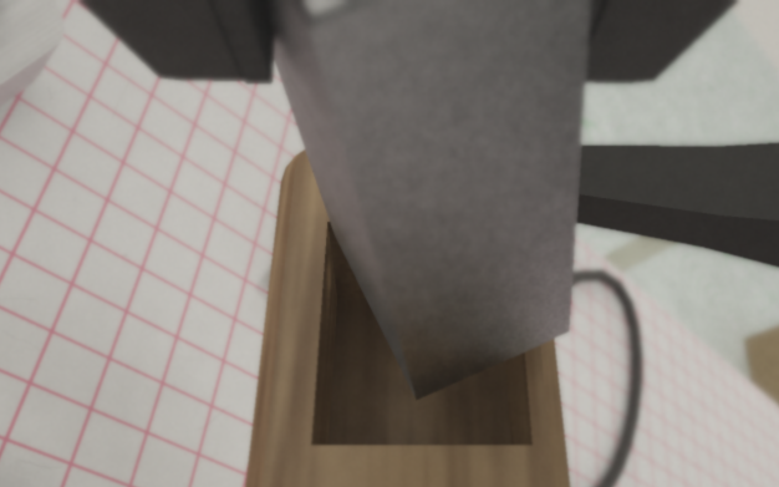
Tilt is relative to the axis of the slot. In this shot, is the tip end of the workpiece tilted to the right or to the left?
It's tilted to the right.

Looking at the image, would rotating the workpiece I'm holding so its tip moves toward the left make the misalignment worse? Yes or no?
No

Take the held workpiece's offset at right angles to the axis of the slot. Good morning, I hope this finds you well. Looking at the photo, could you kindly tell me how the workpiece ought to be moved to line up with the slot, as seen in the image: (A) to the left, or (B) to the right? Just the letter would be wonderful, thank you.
A

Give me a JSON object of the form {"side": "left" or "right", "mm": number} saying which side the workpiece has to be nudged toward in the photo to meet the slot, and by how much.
{"side": "left", "mm": 2.5}

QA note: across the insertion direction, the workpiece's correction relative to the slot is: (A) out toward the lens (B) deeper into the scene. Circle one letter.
A

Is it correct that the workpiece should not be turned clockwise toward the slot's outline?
No

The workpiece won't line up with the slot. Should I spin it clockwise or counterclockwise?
Spin it 23° clockwise.
